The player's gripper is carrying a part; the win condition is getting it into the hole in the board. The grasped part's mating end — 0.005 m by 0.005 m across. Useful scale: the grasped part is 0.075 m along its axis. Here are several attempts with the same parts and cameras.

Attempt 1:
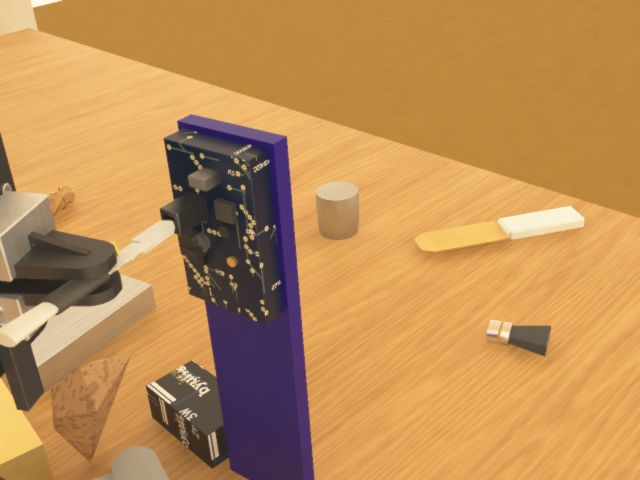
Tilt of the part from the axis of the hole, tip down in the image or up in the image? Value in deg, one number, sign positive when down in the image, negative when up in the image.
-3
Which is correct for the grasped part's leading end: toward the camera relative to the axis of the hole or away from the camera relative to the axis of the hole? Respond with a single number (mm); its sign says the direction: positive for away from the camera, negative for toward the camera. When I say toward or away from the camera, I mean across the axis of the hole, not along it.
-1
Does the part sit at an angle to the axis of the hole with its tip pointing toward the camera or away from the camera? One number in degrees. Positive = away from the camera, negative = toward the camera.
0

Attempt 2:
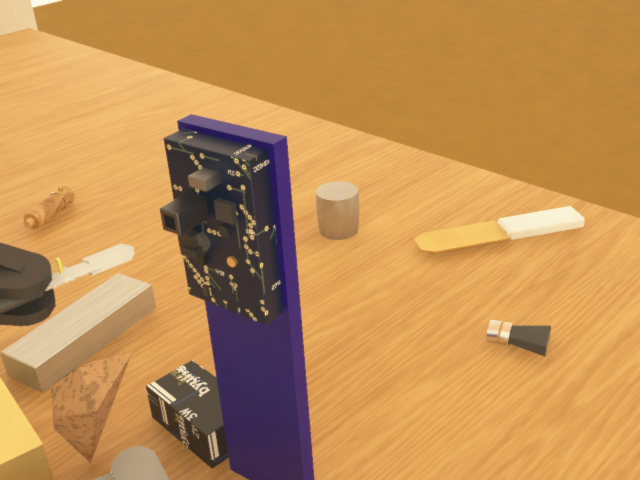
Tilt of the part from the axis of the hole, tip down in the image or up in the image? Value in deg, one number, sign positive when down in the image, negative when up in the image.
9
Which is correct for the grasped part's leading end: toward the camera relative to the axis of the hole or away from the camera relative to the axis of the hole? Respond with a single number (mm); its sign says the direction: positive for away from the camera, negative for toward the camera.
-3
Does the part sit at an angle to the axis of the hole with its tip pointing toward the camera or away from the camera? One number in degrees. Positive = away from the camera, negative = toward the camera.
-7

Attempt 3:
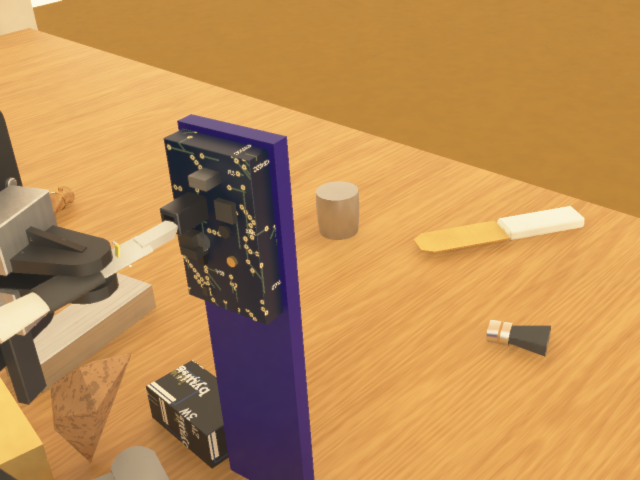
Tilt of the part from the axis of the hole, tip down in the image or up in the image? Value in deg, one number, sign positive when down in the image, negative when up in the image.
2
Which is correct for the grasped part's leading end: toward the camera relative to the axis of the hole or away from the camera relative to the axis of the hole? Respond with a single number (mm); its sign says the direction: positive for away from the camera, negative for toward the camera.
-3
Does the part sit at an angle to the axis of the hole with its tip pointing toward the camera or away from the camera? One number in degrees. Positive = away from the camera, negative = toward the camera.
-4

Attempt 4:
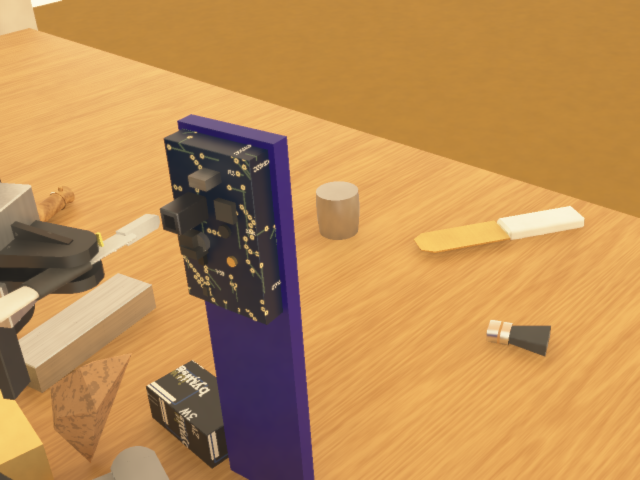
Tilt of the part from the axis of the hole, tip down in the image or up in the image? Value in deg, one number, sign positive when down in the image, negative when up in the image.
0
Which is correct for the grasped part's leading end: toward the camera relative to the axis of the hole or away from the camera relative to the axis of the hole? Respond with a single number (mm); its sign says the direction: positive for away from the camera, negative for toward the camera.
5
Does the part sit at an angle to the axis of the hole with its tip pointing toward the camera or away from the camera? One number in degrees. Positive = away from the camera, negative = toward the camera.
0

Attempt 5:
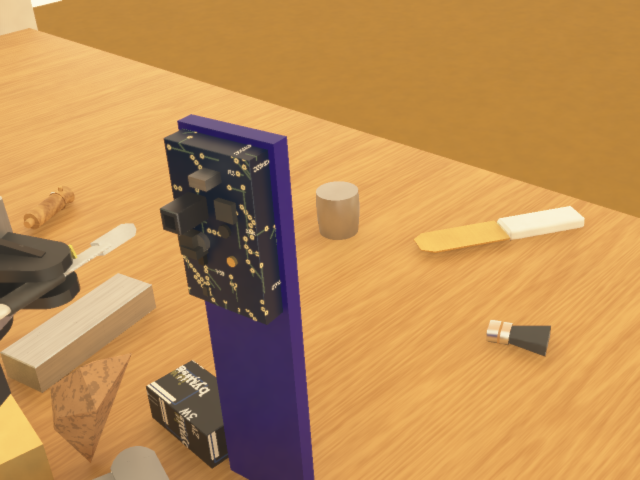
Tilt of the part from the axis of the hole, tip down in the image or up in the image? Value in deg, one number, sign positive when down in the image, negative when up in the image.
-2
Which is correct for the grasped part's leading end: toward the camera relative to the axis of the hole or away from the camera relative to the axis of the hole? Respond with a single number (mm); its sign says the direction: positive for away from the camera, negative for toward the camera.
8

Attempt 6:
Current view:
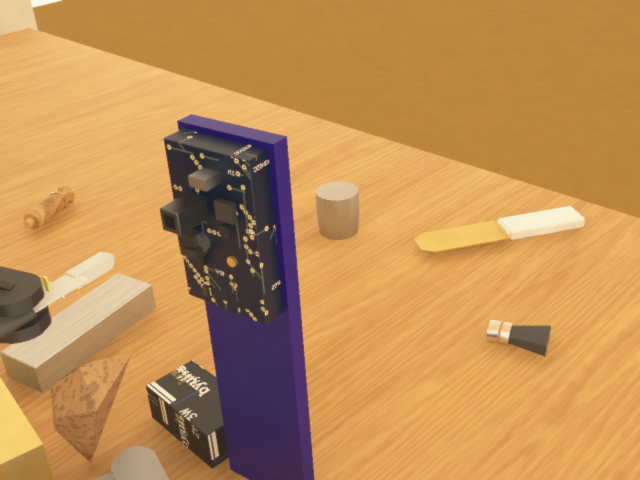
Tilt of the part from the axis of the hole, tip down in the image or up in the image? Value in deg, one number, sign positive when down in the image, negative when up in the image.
0
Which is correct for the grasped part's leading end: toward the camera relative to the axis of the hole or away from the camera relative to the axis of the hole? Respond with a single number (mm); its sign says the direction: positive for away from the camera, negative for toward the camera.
0
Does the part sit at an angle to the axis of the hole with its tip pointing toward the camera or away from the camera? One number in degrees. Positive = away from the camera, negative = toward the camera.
0

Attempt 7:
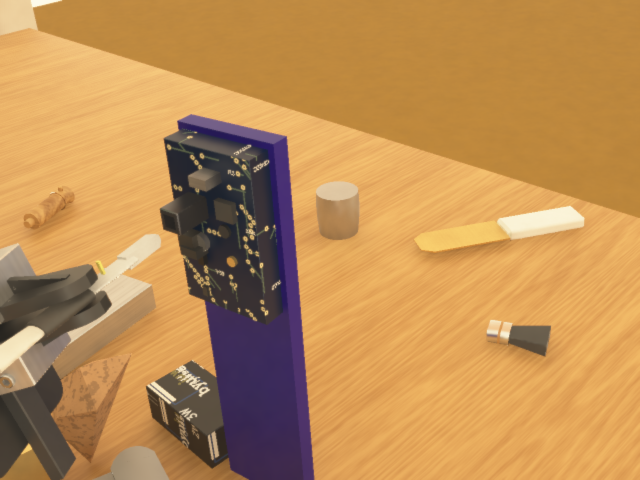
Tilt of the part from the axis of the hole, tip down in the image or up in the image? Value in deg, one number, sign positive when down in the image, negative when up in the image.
-5
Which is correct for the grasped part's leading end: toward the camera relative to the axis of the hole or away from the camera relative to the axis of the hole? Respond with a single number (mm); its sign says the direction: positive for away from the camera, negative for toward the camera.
2

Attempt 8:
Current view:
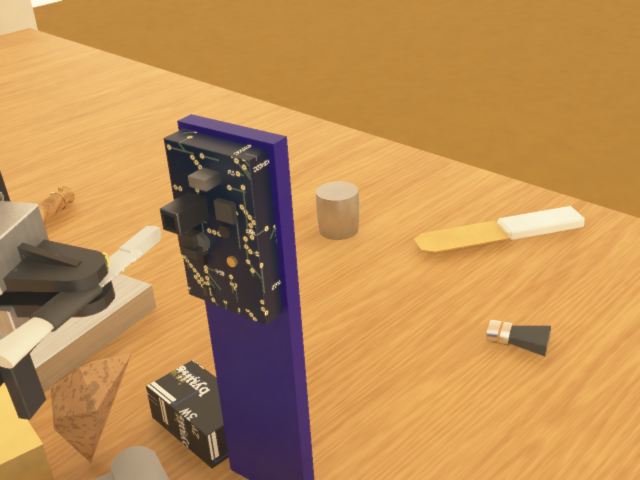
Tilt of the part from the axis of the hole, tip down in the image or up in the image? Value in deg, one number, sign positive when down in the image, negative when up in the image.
-7
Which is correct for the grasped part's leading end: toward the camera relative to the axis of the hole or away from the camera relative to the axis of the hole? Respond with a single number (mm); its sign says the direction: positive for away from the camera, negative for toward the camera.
-2
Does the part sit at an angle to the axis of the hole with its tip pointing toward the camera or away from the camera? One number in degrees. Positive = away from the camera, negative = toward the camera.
3
